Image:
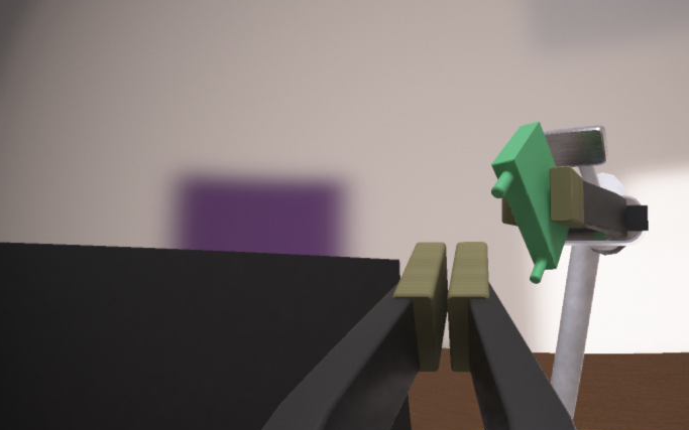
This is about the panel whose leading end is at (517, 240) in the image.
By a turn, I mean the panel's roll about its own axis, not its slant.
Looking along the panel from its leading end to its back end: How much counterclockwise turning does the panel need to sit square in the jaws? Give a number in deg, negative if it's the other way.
-6
